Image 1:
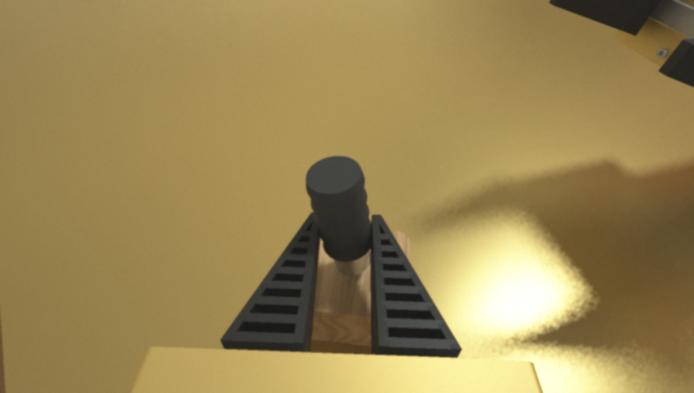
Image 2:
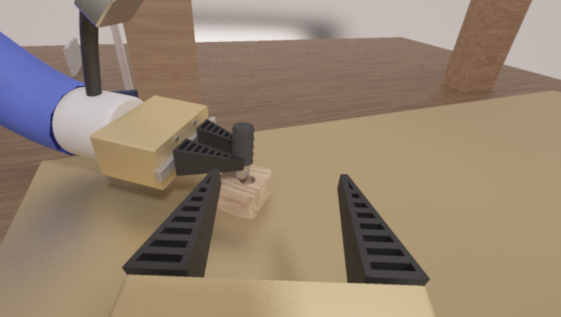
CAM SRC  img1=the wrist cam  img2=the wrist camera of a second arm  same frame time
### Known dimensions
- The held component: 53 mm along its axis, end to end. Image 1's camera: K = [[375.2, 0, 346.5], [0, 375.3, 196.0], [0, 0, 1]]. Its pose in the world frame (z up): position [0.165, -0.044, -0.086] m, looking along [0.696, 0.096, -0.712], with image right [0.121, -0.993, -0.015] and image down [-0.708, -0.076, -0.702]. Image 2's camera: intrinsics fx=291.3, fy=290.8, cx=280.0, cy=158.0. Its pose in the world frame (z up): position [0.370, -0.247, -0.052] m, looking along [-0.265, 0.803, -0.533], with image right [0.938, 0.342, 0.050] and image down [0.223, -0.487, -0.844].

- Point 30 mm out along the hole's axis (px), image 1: (352, 213)
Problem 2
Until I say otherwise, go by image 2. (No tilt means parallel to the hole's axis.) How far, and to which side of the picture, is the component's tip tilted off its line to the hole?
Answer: 2° to the left
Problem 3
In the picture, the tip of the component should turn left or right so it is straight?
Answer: right
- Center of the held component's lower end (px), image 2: (242, 175)
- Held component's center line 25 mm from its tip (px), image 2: (242, 152)
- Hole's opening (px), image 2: (247, 179)
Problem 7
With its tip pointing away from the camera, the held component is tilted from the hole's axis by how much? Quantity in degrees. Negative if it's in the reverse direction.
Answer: -6
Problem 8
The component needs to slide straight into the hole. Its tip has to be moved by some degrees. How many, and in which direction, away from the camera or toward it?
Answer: 6 degrees, away from the camera.
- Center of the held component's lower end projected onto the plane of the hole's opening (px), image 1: (352, 266)
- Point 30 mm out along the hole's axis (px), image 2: (246, 154)
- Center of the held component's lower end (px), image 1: (352, 262)
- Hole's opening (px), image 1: (352, 257)
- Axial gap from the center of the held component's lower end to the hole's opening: 3.7 mm
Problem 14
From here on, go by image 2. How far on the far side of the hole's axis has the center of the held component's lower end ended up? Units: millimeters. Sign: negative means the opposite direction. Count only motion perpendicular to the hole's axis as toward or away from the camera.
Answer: 2.0
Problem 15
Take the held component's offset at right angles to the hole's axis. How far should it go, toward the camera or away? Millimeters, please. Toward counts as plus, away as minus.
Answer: +2.0 mm
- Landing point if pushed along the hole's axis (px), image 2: (242, 178)
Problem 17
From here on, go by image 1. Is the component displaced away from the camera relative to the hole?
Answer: No
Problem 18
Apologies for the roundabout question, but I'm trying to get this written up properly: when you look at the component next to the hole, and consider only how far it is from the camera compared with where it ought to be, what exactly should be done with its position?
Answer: Move it farther from the camera
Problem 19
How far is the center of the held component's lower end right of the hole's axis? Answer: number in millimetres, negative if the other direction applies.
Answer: -0.3
